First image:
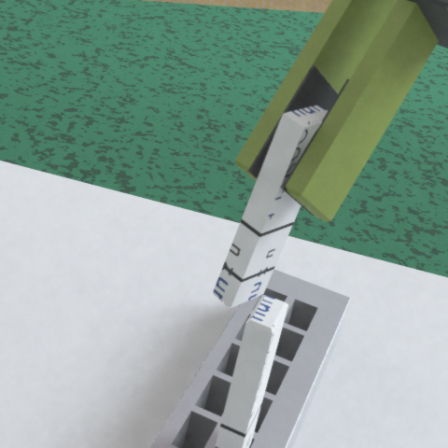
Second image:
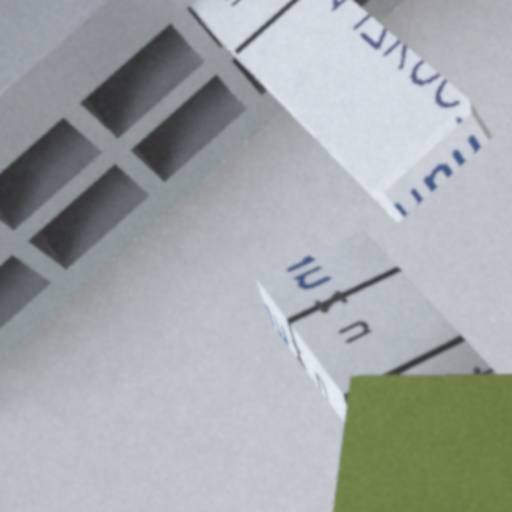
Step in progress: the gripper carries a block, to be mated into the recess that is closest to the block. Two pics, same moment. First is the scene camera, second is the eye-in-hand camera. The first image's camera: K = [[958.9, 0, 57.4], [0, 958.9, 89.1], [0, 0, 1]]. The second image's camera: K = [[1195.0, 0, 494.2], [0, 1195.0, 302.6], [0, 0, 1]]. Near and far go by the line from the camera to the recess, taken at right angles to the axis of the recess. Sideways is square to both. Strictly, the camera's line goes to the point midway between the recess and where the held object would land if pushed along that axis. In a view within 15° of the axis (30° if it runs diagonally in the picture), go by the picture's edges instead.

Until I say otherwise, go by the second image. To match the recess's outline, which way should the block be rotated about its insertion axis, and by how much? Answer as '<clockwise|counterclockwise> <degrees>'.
counterclockwise 22
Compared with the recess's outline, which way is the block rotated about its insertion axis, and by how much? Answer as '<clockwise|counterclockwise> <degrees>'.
clockwise 22
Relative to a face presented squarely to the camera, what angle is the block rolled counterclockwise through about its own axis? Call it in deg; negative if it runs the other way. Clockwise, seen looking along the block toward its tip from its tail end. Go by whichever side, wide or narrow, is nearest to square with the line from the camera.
-18
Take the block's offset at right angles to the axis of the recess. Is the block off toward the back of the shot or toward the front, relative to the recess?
Toward the back
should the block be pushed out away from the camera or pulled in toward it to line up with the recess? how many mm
pulled in toward the camera, 1.2 mm
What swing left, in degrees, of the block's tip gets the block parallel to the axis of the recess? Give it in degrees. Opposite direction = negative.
+1
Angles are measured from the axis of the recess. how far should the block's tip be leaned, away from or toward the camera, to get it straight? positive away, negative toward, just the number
-7°
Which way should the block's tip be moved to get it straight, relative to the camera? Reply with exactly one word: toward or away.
toward
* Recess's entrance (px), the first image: (216, 395)
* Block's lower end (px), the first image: (237, 295)
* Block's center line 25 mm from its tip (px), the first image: (263, 231)
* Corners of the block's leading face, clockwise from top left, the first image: (215, 296), (244, 283), (258, 295), (229, 307)
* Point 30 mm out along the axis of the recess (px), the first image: (235, 321)
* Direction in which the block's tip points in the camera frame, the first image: [-0.24, 0.87, 0.43]
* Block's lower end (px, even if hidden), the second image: (314, 272)
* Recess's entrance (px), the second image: (190, 128)
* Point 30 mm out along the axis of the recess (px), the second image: (278, 231)
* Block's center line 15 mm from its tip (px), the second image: (362, 330)
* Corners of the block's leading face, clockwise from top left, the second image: (261, 278), (357, 234), (365, 266), (272, 310)
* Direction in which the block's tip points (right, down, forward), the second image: [-0.52, -0.52, 0.68]
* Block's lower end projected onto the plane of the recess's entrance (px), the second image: (194, 133)
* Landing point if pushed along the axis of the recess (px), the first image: (213, 393)
